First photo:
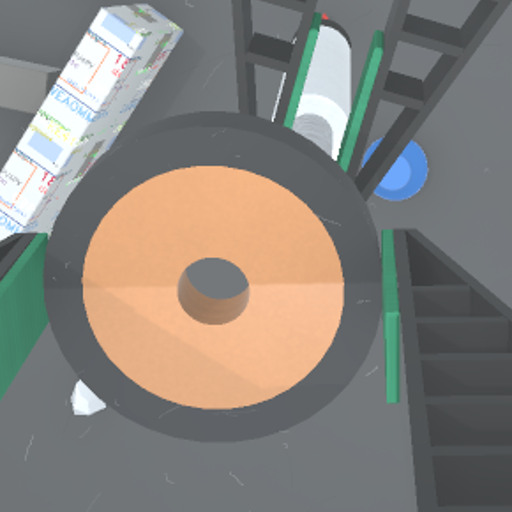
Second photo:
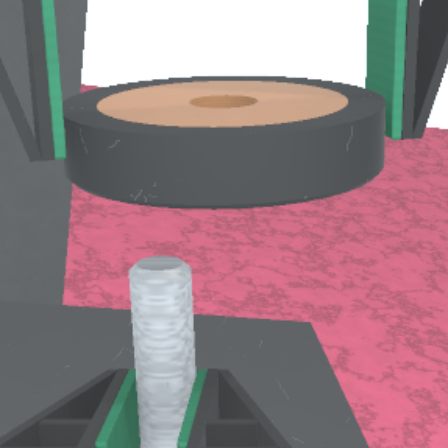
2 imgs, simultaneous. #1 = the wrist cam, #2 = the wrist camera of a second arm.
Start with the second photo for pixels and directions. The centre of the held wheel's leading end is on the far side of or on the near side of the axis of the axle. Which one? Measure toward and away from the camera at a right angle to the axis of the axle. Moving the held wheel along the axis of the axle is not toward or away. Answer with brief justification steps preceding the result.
The second photo: leading end at [225, 167], axle at [159, 263]
The first photo: leading end at [220, 267], axle at [298, 226]
Let g be the gap along the axis, d the offset away from the second photo's camera, and s the offset to the right in the second photo
s ≈ 10.6 mm
In the second photo it looks 14.1 mm out along the axis: 0.95 g + 0.31 d - 0.01 s = 14.1
In the first photo it looks 7.5 mm out along the axis: 0.32 g + 0.95 d - 0.04 s = 7.5
Solving: g = 13.7 mm, d = 3.7 mm
Answer: Far side

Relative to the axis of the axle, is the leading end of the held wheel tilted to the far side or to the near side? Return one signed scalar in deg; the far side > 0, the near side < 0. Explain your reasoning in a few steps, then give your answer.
If it were straight, the held wheel would be seen about 77° from end-on
It's seen about 76° from end-on
Its rear end leans 77 - 76 = 1° to the near side, so its leading end points to the far side
Answer: 1
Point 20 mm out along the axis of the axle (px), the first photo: [292, 270]
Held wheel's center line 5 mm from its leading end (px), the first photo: [216, 279]
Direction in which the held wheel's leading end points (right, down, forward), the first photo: [-0.01, -0.32, 0.95]
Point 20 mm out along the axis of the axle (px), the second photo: [152, 132]
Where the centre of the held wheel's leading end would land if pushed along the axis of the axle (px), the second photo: [228, 253]
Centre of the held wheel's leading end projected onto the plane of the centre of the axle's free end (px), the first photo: [228, 237]

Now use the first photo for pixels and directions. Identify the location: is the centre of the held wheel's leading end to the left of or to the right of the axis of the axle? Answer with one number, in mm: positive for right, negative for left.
-10.5

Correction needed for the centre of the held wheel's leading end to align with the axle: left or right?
Right
